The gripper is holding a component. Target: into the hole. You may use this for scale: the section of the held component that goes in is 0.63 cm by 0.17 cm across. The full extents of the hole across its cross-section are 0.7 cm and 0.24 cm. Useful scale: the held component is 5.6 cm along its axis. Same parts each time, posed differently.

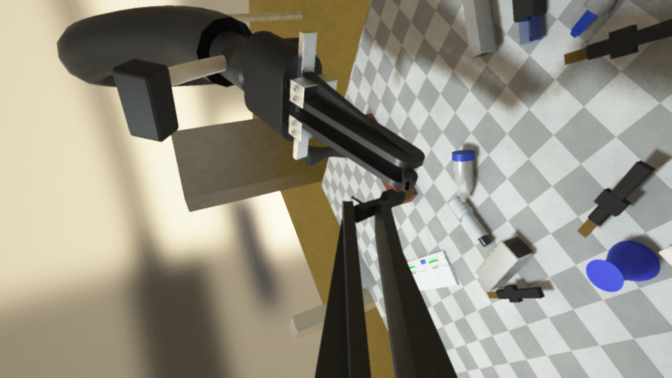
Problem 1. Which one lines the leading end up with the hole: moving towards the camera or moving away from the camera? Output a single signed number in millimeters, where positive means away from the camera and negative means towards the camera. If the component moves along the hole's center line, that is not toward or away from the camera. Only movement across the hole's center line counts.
-2.9
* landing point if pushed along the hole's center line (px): (411, 190)
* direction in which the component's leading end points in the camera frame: [0.64, -0.17, 0.75]

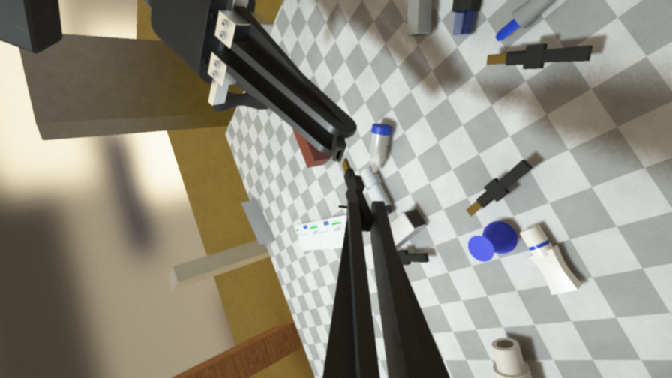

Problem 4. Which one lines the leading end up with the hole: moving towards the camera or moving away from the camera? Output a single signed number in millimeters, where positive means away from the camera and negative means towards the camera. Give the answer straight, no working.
-2.8
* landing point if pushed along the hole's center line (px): (344, 158)
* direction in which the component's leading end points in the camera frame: [-0.17, -0.59, 0.79]

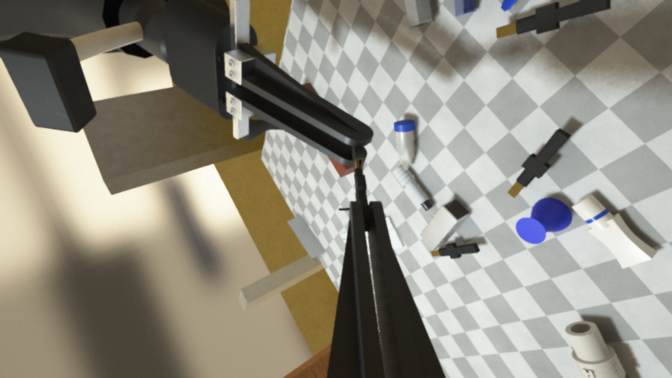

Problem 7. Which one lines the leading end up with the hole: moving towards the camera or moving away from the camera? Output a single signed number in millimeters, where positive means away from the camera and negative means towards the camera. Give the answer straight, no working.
+2.5
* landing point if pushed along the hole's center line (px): (356, 161)
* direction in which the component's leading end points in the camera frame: [-0.01, -0.60, 0.80]

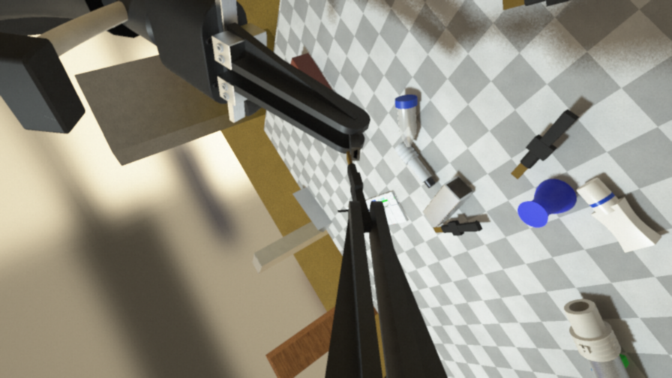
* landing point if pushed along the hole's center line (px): (347, 154)
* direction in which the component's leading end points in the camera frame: [-0.13, -0.69, 0.72]

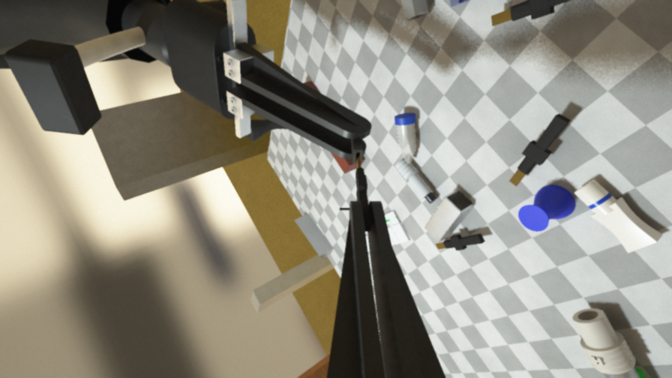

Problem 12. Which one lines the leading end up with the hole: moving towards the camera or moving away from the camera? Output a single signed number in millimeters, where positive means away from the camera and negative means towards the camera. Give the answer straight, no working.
-0.1
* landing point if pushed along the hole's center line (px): (357, 157)
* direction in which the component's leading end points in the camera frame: [0.00, -0.61, 0.79]

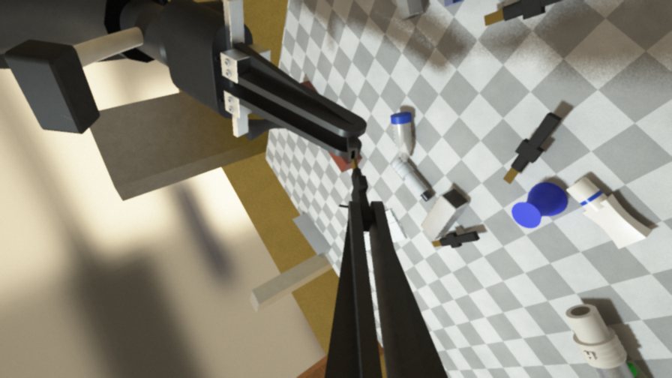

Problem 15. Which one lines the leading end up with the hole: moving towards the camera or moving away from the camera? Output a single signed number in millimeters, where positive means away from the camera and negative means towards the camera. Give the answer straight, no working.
+0.3
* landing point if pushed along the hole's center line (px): (352, 154)
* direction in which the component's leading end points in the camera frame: [-0.05, -0.60, 0.80]

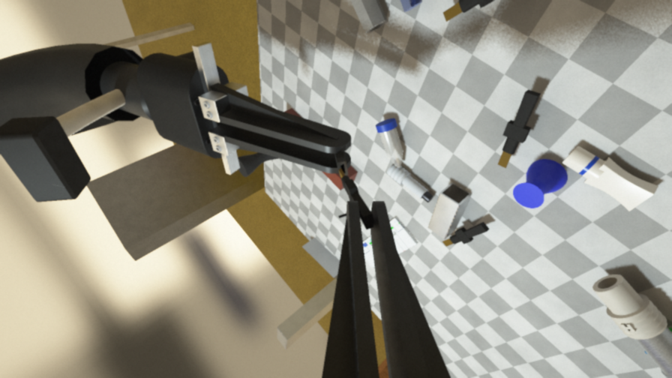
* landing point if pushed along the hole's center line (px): (339, 169)
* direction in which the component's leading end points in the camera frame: [-0.21, -0.45, 0.86]

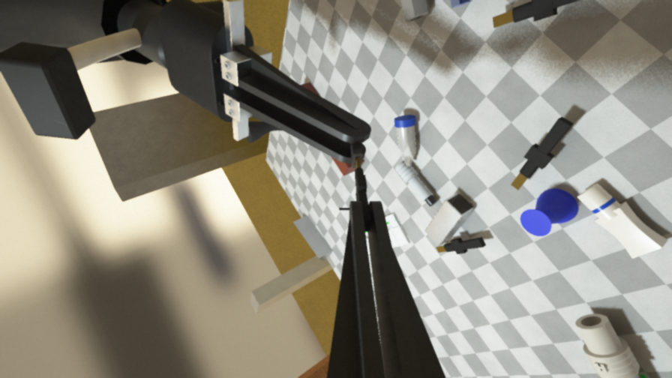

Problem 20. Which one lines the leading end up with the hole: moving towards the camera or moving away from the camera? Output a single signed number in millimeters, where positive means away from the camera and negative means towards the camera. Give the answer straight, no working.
0.0
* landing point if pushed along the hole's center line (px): (357, 161)
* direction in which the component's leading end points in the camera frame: [-0.01, -0.61, 0.79]
